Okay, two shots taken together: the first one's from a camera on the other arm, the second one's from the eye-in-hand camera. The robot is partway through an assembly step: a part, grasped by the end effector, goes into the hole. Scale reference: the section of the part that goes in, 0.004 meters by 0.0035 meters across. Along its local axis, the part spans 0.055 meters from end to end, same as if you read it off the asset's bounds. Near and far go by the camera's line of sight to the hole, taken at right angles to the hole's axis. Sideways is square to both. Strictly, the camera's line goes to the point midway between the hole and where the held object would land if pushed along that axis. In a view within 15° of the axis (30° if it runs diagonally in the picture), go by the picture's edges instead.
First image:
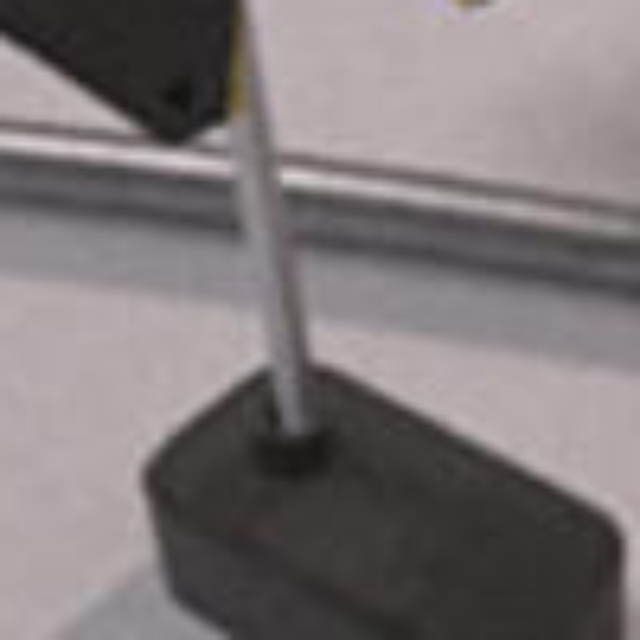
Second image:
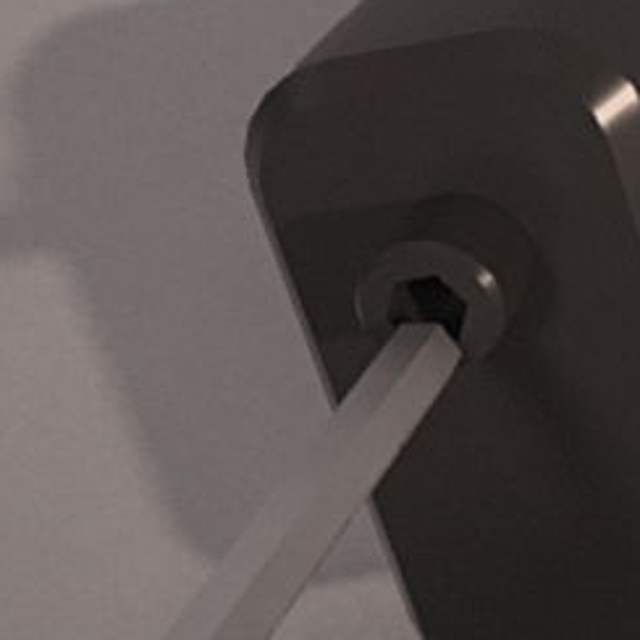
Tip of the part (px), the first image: (303, 420)
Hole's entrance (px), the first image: (290, 409)
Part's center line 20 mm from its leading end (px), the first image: (269, 241)
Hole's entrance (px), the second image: (426, 311)
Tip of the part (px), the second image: (426, 349)
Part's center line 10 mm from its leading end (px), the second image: (329, 484)
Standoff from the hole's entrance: 0.2 mm
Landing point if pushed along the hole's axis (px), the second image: (428, 347)
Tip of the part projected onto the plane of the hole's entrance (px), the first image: (303, 422)
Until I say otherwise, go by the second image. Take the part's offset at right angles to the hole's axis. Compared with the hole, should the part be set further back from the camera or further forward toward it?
Further forward
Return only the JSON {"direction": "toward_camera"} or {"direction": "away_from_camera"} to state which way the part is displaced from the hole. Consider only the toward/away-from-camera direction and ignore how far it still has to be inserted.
{"direction": "away_from_camera"}
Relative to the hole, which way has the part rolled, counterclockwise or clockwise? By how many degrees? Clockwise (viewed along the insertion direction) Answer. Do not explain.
Clockwise, 10°
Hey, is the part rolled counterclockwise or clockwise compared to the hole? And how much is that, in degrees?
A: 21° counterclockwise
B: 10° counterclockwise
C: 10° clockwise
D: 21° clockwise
C
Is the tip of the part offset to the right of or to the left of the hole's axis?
Right
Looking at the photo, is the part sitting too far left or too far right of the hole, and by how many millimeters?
Too far right, 1.1 mm
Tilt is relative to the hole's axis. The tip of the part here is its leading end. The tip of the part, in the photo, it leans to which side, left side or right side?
right
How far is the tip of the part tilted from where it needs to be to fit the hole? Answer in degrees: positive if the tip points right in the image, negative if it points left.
+2°
